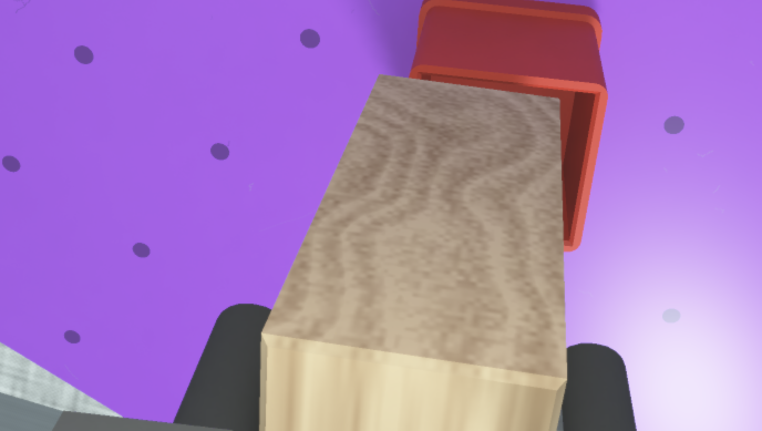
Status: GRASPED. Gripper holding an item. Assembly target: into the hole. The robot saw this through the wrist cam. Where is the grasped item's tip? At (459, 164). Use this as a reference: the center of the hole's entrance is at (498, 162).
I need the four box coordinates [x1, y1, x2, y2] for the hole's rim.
[409, 76, 595, 242]
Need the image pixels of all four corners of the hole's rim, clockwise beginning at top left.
(421, 76), (595, 95), (569, 242), (409, 224)
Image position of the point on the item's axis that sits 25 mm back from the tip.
(449, 216)
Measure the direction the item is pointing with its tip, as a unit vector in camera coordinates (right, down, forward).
[0.10, -0.44, 0.89]
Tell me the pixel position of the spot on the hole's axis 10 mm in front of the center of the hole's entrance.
(497, 181)
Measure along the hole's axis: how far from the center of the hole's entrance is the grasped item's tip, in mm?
12.0 mm
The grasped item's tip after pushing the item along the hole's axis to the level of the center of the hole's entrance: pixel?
(462, 142)
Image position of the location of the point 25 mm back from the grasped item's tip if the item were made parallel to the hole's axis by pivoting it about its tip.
(452, 218)
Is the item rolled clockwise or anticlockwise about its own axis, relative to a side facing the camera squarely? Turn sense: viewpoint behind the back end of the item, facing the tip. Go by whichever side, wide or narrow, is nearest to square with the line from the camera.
Anticlockwise
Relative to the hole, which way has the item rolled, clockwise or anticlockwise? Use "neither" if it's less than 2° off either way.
neither
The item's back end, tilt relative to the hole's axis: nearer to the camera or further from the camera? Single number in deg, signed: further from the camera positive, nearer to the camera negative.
-1.3
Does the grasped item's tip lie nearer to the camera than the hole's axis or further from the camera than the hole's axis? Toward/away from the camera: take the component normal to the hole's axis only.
Nearer
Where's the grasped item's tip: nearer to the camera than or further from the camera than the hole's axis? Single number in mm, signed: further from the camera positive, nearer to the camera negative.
-4.9
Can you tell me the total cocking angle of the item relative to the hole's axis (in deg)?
2.0
